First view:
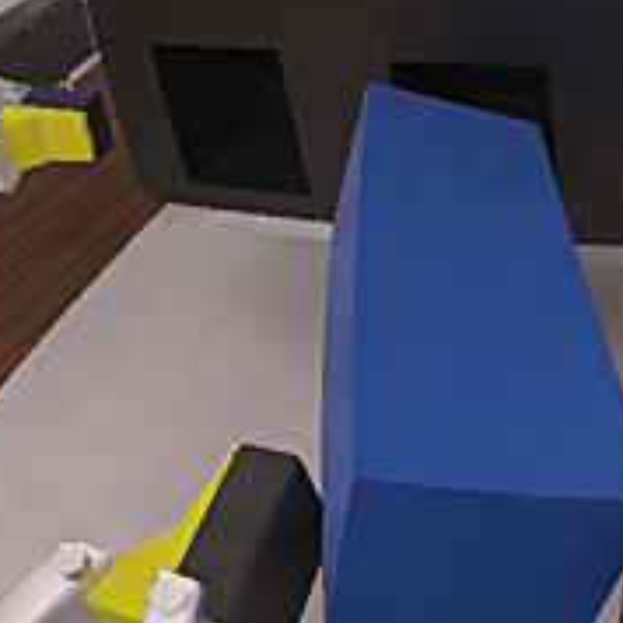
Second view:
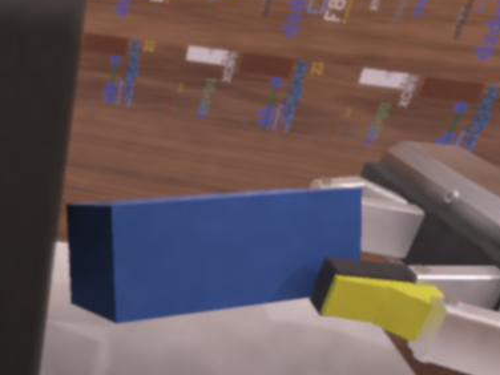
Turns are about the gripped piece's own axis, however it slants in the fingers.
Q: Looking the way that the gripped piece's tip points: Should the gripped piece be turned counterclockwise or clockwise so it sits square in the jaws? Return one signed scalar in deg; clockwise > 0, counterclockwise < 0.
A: -23
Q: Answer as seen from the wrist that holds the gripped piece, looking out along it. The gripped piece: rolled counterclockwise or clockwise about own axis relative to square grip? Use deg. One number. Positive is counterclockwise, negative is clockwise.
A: -23
